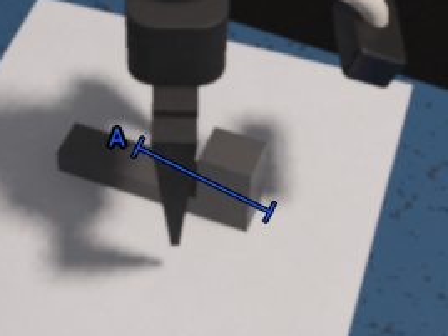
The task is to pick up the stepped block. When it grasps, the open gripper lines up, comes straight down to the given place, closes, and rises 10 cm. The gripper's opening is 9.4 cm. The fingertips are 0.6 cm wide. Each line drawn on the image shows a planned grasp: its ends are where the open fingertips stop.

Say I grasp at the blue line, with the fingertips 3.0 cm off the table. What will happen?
It's held firmly, and lifts cleanly.
